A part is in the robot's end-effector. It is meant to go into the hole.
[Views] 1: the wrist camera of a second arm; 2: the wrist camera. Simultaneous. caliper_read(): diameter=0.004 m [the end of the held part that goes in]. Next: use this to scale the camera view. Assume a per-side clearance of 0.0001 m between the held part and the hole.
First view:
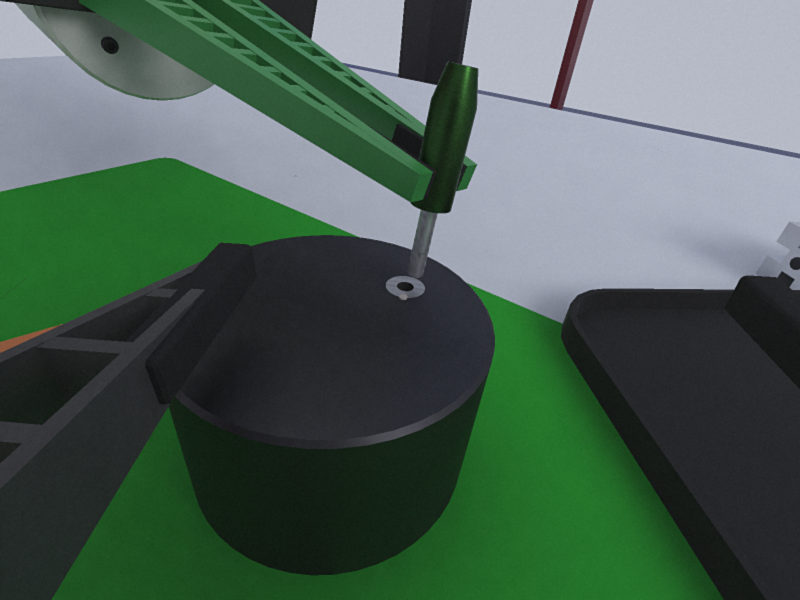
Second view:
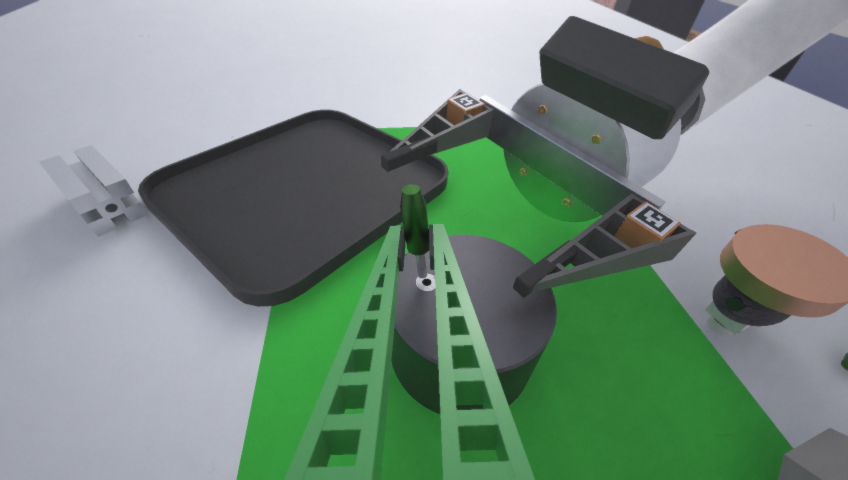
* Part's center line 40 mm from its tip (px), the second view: (412, 204)
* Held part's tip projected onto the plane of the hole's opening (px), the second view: (422, 280)
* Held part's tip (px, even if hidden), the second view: (422, 275)
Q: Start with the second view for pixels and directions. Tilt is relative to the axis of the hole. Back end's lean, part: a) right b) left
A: b
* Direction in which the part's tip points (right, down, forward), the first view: [-0.19, 0.85, 0.50]
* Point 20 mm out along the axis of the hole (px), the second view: (428, 250)
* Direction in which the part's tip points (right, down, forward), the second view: [0.08, 0.73, 0.67]
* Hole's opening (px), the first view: (405, 286)
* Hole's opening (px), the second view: (426, 282)
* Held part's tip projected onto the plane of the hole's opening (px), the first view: (413, 285)
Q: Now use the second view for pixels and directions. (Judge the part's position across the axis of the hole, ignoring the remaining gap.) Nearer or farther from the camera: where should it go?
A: nearer
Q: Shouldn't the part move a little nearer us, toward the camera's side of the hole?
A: Yes
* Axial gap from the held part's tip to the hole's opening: 3.1 mm
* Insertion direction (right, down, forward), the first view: [-0.09, 0.82, 0.57]
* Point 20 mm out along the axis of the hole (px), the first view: (414, 212)
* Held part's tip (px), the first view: (414, 275)
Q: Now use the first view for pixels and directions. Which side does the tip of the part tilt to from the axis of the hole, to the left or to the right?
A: Left
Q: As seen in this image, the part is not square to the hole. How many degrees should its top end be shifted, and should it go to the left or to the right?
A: 5 degrees, to the left
